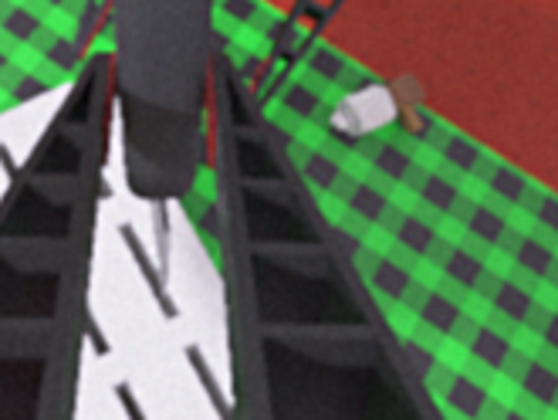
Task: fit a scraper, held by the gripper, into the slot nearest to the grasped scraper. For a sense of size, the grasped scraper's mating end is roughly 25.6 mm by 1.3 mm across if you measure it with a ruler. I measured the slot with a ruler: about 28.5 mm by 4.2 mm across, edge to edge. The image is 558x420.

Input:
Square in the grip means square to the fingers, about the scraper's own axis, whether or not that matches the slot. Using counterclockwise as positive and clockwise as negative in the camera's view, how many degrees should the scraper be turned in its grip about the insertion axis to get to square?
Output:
-8°
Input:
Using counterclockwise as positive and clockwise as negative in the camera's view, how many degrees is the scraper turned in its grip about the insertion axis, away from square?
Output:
+8°
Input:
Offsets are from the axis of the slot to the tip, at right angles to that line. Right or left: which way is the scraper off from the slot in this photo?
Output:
It's off to the right.
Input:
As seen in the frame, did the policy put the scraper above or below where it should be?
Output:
Below
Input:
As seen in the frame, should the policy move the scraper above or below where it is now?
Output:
Above
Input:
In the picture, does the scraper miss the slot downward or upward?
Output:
It misses downward in the picture.
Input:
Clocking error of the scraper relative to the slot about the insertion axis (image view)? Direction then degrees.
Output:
CW 21 deg
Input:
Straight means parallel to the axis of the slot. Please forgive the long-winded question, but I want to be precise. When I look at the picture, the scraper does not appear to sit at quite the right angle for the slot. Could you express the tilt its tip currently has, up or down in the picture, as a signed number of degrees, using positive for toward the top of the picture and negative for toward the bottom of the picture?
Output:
-7°
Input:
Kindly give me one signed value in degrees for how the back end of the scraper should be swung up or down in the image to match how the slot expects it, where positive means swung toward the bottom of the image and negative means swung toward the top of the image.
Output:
+7°
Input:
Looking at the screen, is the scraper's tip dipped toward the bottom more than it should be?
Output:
Yes
